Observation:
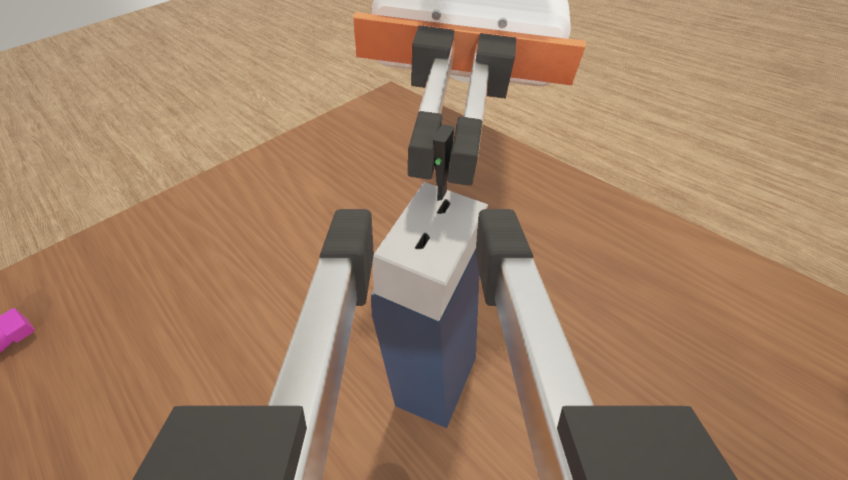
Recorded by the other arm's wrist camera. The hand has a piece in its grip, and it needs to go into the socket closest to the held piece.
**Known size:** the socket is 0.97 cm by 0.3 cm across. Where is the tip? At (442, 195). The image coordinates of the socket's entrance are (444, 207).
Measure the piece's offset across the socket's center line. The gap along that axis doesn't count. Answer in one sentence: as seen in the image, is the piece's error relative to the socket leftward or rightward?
Its error is leftward.
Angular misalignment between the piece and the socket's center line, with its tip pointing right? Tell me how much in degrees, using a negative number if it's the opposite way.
5
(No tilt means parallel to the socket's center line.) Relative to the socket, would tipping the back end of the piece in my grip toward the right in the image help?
Yes
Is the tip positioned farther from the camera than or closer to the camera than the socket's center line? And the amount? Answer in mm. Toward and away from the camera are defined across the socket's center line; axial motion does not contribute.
farther, 1 mm
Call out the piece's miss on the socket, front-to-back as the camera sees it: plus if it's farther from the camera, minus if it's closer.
+1 mm
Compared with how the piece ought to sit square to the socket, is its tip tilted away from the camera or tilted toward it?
Toward it
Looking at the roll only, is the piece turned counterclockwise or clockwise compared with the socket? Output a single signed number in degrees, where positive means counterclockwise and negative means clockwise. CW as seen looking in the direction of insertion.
2
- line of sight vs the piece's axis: 49°
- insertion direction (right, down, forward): [-0.06, 0.64, 0.77]
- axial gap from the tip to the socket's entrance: 6 mm
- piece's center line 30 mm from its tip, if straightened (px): (450, 139)
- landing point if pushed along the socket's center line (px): (441, 204)
